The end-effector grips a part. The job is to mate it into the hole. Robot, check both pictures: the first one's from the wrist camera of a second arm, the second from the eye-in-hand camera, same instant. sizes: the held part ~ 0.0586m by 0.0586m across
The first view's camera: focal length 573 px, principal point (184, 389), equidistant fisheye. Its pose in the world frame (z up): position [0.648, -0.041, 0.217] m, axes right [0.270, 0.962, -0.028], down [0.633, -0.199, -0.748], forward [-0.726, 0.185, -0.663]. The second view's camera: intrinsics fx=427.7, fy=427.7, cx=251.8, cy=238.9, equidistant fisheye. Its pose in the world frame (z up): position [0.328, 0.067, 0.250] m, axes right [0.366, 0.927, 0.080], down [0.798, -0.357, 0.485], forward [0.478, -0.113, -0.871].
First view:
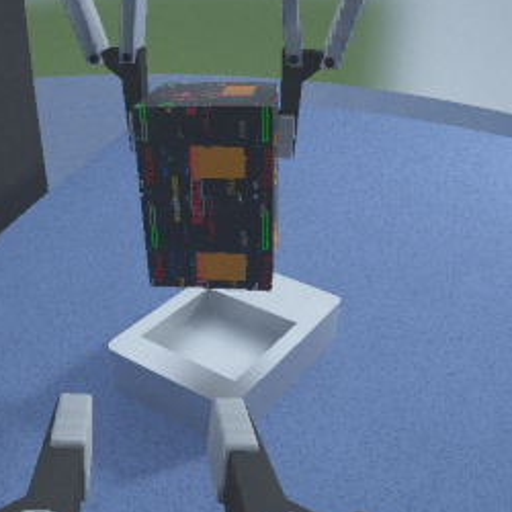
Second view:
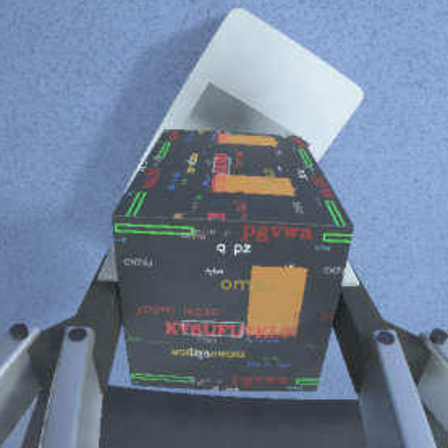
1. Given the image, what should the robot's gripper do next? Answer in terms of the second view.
Roll the part 28° clockwise, as seen from its back end. Then guide it straight in.

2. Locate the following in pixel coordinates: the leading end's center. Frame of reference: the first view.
(217, 260)

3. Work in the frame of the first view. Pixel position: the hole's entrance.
(220, 329)

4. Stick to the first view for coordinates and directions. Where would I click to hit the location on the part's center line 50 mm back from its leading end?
(214, 169)

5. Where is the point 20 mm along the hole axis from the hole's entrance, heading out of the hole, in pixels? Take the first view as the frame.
(220, 299)

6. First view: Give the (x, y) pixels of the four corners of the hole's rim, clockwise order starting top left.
(140, 336), (208, 287), (297, 323), (234, 381)

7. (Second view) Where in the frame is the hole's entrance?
(229, 162)

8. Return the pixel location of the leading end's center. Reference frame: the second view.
(229, 195)

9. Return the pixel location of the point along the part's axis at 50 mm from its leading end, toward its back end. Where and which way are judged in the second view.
(228, 250)

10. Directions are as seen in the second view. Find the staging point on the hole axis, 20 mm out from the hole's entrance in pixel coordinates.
(230, 174)

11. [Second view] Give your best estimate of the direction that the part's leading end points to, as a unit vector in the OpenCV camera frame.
[-0.04, -0.47, 0.88]

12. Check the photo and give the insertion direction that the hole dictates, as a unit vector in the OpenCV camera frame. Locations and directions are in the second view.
[-0.08, -0.48, 0.87]

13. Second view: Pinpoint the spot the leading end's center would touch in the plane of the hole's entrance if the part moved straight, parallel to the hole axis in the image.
(226, 163)

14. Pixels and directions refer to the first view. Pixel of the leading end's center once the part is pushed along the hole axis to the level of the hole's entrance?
(217, 329)
